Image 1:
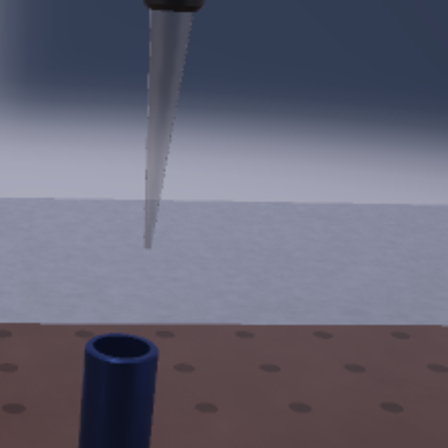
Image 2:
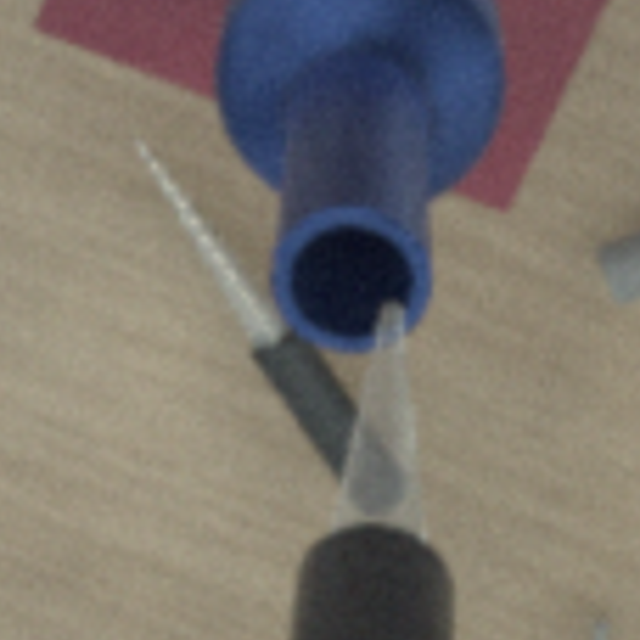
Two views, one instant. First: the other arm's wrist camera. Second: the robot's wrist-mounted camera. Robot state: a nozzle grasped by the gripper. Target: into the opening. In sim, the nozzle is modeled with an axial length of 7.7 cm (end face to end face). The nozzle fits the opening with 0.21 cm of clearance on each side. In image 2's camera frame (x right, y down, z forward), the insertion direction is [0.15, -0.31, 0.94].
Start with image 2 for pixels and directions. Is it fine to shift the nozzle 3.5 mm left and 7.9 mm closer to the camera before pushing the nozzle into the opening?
Not yet. That move goes the wrong way. Shift the nozzle 3.5 mm left and 7.9 mm farther from the camera. Then guide it straight in.
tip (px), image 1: [147, 248]
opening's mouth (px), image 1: [121, 346]
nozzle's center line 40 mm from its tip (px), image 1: [171, 18]
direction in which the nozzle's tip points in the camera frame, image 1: [-0.06, 0.94, 0.34]
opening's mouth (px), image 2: [351, 282]
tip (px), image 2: [392, 312]
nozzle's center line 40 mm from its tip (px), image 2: [375, 574]
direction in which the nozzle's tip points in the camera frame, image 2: [0.17, -0.31, 0.93]
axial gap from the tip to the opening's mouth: 22.9 mm
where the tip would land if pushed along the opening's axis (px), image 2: [392, 202]
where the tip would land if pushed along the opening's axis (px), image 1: [137, 364]
